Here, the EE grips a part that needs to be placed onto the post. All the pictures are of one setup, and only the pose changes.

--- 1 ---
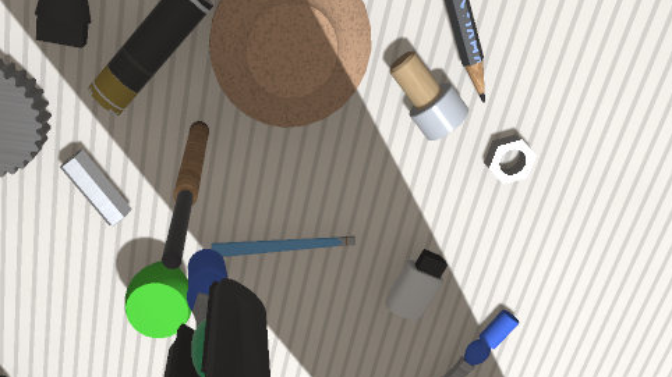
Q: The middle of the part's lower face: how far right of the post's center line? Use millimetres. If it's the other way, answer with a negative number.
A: 10.7

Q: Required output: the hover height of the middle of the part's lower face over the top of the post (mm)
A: 3.7 mm

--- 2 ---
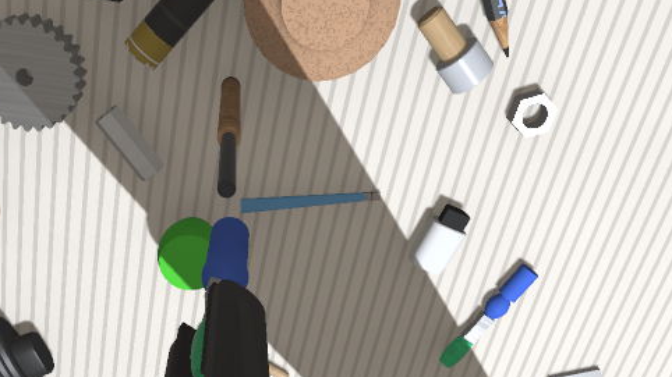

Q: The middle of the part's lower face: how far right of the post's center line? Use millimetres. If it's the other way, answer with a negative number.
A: 1.5

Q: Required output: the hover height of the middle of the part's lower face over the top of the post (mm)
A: 24.2 mm

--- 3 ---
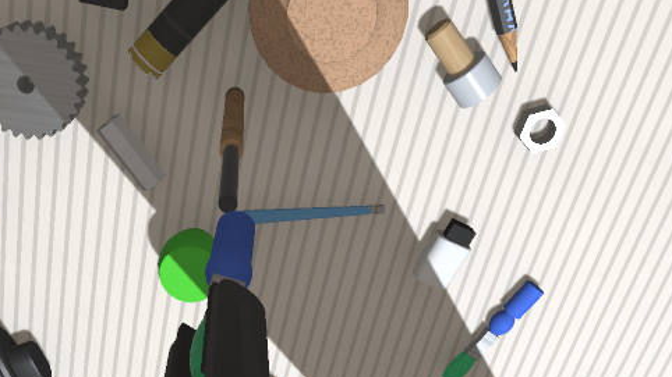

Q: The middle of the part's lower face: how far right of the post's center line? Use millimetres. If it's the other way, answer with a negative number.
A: 2.8

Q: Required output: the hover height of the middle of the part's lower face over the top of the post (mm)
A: 16.8 mm

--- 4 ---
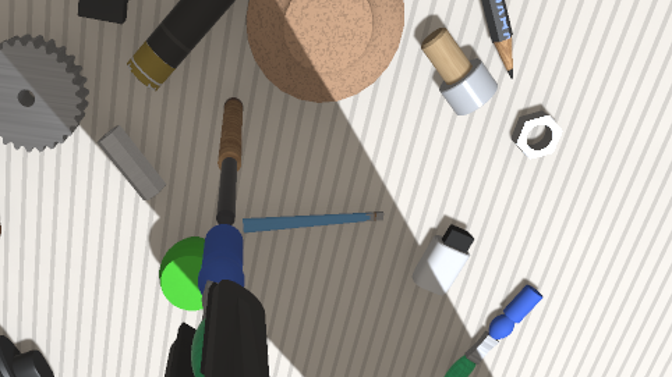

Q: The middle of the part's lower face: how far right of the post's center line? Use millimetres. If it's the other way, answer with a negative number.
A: 0.0

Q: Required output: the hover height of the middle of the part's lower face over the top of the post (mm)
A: 17.7 mm

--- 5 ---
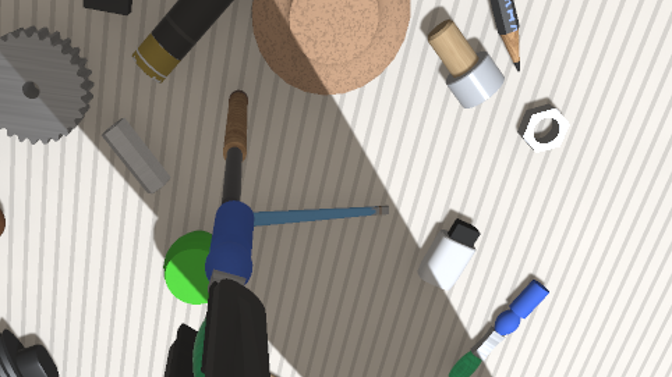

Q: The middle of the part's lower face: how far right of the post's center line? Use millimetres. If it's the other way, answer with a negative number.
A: 1.5

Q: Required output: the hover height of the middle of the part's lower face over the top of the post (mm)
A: 18.5 mm

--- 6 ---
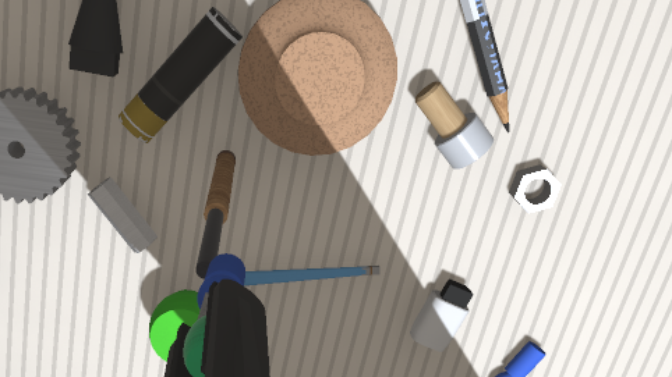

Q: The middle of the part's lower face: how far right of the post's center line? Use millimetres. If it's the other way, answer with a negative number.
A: 6.4

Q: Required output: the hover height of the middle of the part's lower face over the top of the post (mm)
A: 2.1 mm
